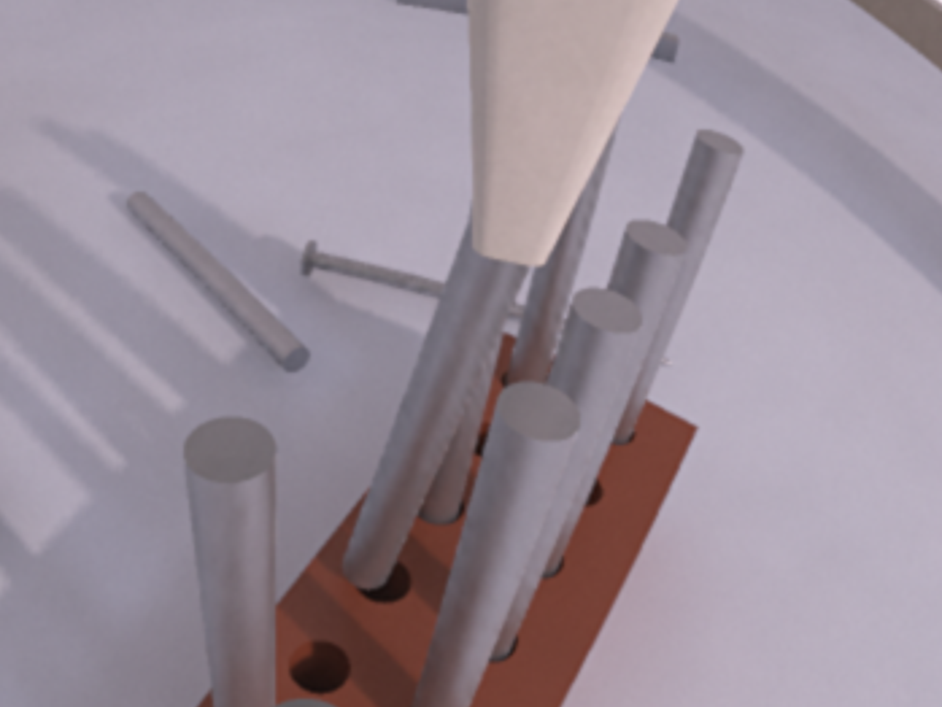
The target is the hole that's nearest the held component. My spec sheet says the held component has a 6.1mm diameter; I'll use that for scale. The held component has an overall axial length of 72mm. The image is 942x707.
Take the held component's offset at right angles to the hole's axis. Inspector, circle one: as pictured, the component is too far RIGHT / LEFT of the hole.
Left

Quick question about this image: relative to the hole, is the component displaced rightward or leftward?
It's displaced leftward.

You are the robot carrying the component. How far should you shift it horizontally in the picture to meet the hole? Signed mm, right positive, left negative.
+2 mm

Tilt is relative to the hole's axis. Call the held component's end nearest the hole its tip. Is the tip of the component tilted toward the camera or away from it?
away

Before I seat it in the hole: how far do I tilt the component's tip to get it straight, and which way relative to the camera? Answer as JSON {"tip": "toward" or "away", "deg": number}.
{"tip": "toward", "deg": 3}

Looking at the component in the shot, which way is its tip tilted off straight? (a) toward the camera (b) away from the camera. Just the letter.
b

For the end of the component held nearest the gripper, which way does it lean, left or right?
right

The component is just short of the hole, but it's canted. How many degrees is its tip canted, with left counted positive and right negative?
+8°
